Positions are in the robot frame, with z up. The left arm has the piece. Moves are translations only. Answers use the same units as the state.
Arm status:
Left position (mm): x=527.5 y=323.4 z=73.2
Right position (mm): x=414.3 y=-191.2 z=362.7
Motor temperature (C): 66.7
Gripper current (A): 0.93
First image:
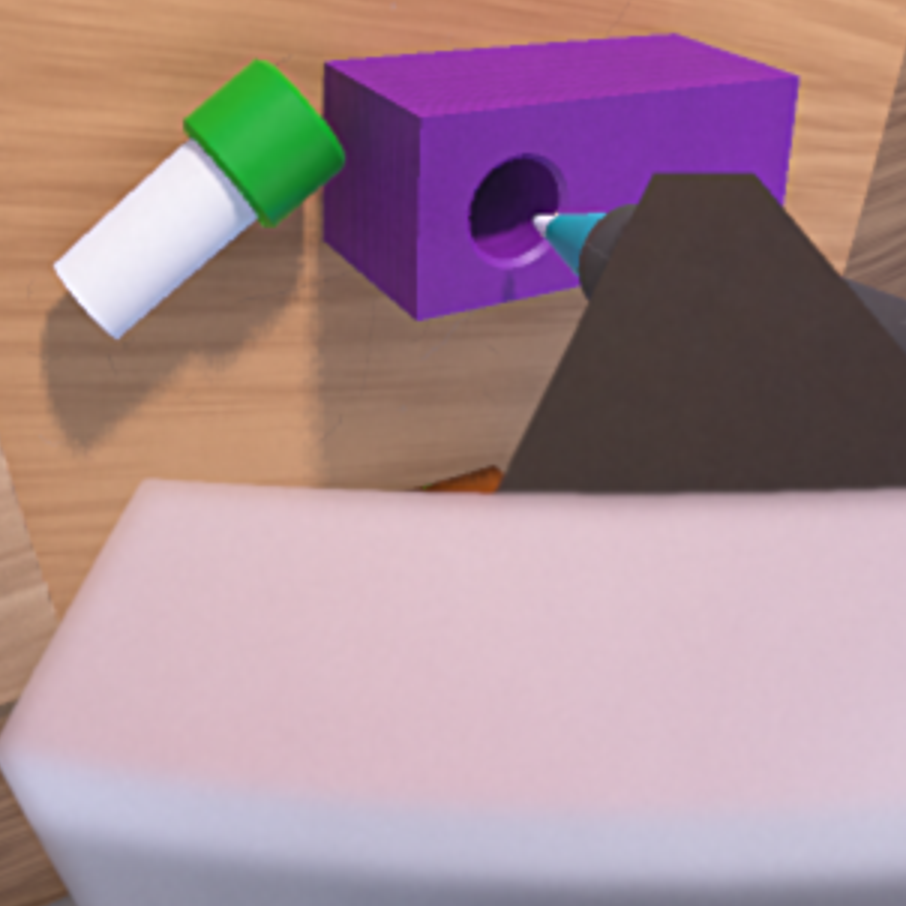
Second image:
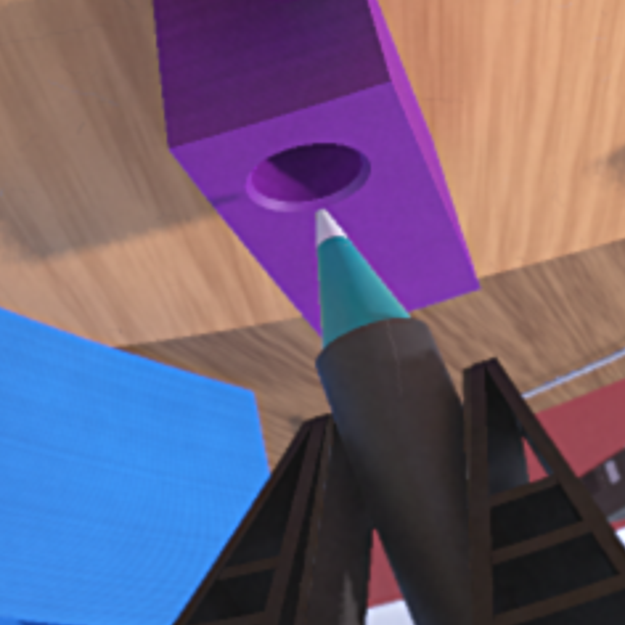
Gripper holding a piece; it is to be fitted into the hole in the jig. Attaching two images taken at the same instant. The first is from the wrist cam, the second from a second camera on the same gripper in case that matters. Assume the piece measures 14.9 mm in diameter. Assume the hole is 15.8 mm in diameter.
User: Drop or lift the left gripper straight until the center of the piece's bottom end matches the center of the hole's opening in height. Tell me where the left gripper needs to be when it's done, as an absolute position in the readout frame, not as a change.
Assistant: x=527.5 y=323.4 z=66.9
